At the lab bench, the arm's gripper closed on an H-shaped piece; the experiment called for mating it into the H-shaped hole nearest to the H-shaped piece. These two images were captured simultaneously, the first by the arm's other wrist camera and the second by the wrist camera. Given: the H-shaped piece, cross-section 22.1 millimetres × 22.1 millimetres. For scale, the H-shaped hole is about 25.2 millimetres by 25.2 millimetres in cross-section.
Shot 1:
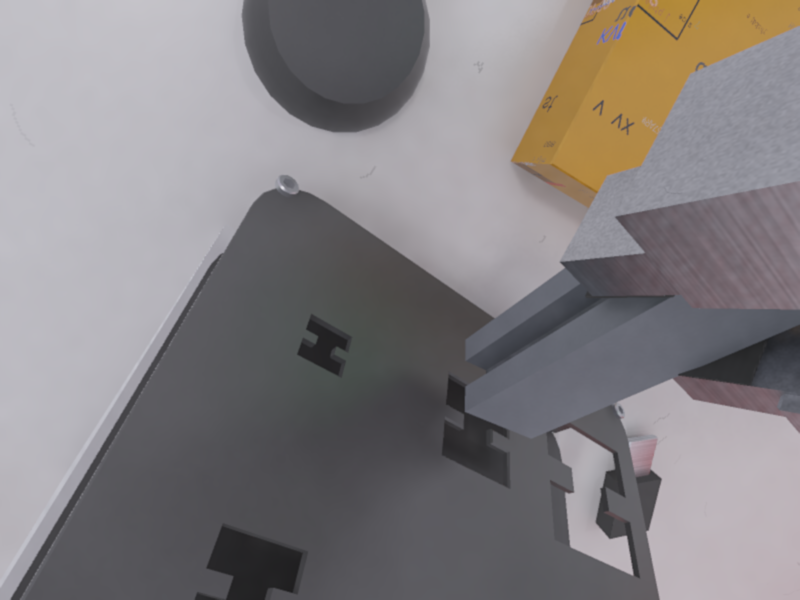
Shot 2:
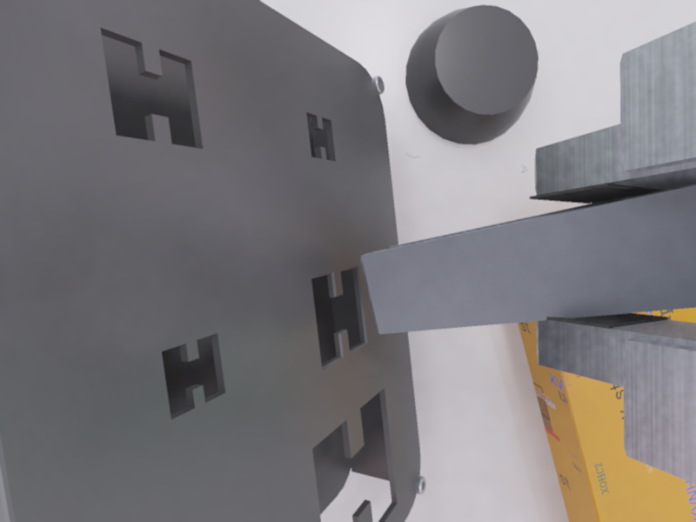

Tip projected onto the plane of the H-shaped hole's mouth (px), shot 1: (462, 404)
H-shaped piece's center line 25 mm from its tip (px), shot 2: (467, 274)

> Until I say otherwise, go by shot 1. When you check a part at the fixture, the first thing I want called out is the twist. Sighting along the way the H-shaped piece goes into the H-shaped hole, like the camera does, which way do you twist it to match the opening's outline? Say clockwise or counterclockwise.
clockwise

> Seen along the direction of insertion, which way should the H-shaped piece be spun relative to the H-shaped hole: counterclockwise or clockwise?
It should be spun clockwise.
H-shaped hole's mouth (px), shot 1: (478, 428)
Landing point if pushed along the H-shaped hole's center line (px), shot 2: (347, 288)

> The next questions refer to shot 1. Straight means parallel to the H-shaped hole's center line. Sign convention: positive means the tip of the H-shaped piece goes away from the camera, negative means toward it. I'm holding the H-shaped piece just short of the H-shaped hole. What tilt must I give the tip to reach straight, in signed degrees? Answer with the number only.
-5

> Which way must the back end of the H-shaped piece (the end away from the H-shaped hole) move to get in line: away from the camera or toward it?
Away from the camera

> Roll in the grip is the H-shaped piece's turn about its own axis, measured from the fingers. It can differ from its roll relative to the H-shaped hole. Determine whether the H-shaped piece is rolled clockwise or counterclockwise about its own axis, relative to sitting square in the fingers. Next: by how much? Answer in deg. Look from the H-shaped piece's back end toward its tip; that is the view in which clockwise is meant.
8 deg counterclockwise
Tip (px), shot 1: (494, 389)
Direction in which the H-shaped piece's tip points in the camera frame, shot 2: [-0.83, 0.17, 0.53]
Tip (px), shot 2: (383, 287)
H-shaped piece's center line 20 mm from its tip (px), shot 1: (549, 358)
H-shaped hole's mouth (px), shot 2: (342, 313)

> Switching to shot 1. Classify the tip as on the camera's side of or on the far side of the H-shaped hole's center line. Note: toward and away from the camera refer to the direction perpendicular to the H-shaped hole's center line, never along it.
Camera's side
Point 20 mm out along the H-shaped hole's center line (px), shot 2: (402, 313)

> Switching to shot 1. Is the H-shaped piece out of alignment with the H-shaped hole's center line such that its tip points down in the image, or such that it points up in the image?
Down
